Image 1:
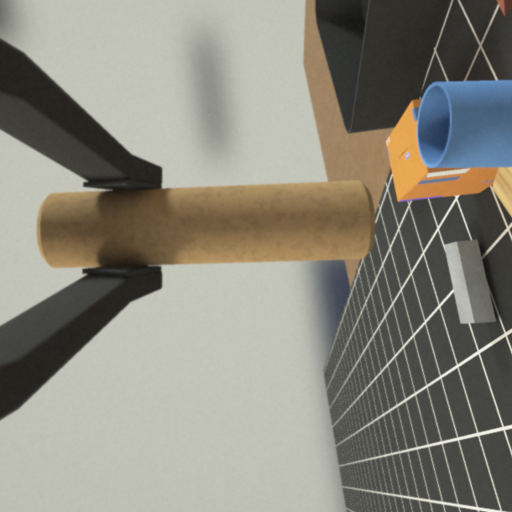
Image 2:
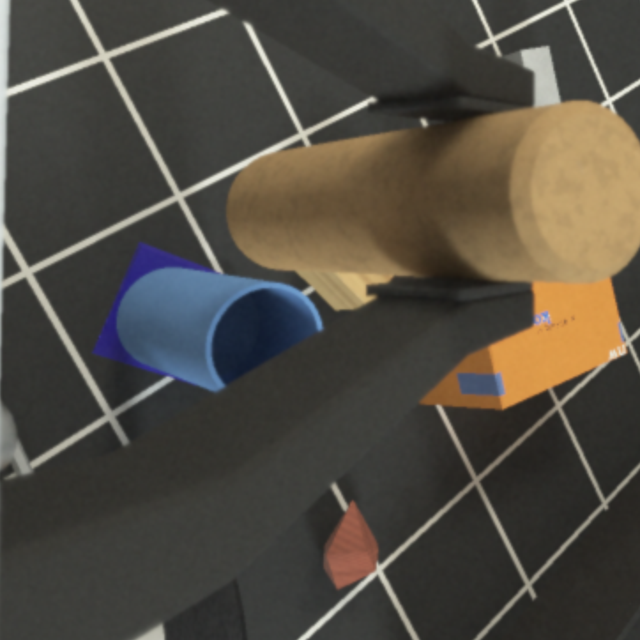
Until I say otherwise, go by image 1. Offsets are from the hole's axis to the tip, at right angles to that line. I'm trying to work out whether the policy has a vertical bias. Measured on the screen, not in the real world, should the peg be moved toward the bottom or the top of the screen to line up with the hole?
Top
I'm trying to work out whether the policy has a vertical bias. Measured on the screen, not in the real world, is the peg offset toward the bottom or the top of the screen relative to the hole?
Bottom
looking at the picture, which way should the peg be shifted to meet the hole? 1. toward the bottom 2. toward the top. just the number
2
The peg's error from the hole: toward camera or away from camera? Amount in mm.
Toward camera, 11 mm.
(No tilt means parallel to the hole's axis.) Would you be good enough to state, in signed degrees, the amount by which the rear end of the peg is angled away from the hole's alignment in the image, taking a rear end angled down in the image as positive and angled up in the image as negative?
+2°
